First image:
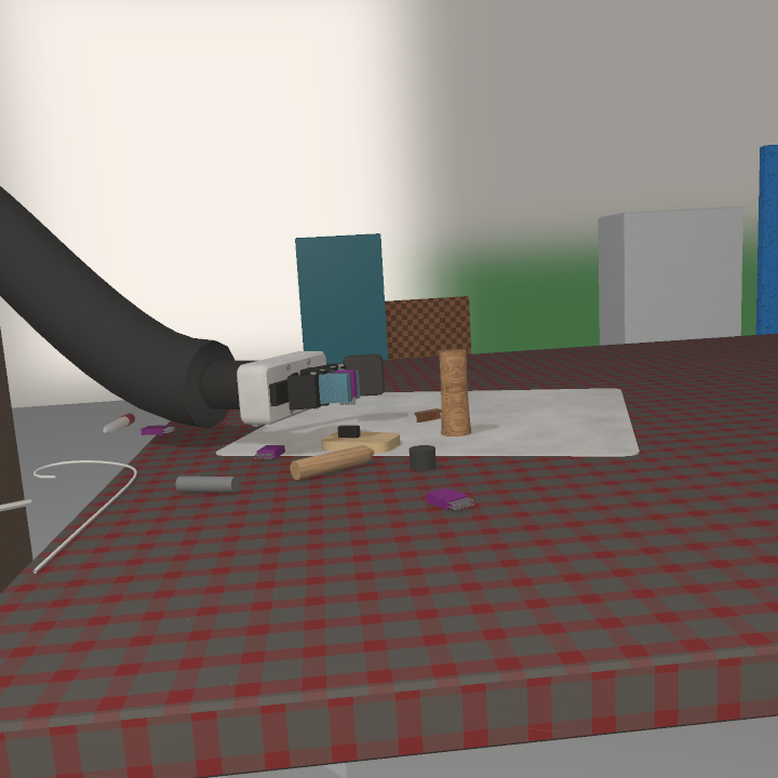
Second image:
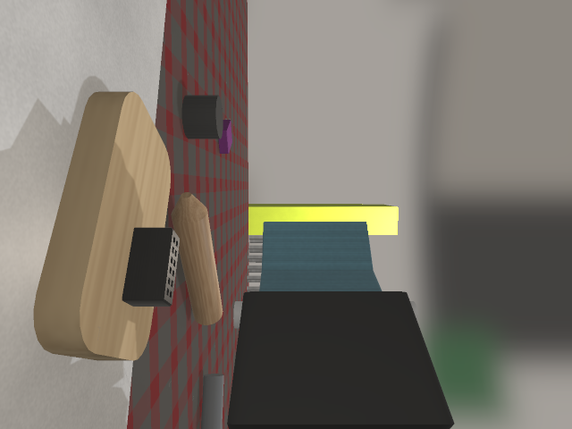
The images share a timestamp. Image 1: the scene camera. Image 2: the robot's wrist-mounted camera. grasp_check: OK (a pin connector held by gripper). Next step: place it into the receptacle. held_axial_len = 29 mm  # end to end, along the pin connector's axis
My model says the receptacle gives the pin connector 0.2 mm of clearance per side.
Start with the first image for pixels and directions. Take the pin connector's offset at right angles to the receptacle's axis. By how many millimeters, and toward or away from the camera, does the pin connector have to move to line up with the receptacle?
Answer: 1 mm away from the camera.
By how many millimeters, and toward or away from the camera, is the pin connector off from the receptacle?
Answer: 1 mm toward the camera.
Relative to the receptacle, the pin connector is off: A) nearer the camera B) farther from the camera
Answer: A
